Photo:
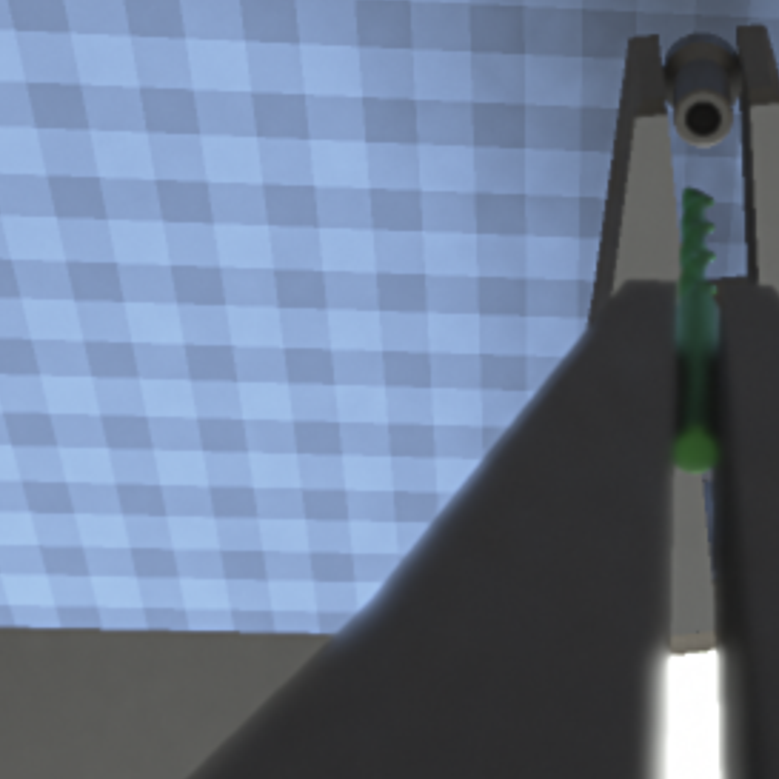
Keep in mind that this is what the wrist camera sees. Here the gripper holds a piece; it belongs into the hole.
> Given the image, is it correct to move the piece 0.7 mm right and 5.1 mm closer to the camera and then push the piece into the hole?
Yes. It's already straight, so go ahead.

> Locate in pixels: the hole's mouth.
[703, 119]

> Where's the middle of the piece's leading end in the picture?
[698, 197]

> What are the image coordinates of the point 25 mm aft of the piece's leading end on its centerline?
[697, 286]

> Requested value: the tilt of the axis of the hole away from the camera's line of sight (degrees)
14.9

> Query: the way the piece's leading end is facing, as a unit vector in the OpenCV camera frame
[-0.02, -0.30, 0.95]

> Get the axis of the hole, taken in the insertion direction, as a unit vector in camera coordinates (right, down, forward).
[-0.03, -0.32, 0.95]

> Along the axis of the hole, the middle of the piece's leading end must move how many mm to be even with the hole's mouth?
Hard to tell from nearly end-on: about 0 to 16 mm. A look from the side would settle it.

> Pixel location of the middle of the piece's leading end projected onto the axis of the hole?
[704, 147]

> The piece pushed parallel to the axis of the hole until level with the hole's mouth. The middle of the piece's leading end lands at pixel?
[697, 166]
